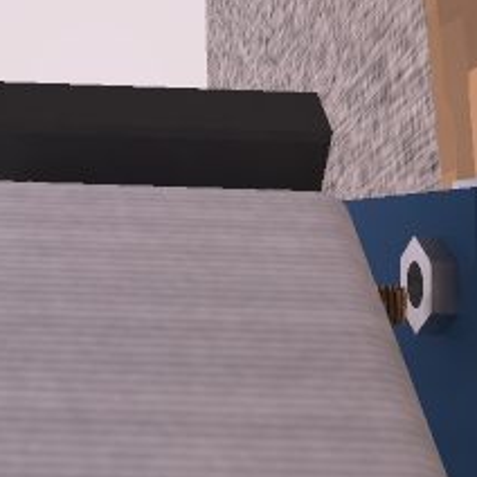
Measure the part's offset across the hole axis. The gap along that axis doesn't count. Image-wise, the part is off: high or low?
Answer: Low
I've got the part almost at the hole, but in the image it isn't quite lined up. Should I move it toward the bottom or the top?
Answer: top
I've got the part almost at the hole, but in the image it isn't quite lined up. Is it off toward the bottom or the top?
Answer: bottom
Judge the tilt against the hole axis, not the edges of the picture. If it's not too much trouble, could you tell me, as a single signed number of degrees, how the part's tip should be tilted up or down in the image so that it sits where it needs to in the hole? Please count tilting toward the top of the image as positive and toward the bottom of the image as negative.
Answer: +5°
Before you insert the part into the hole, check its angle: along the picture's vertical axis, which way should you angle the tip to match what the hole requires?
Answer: Up
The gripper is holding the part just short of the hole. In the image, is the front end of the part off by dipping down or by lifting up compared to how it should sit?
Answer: down
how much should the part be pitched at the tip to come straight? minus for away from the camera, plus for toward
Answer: -11°
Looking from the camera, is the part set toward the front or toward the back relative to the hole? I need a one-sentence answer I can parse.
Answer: It is set toward the front.
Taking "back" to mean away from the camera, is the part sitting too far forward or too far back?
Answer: too far forward
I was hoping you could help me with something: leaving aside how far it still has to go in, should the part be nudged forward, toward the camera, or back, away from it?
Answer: back
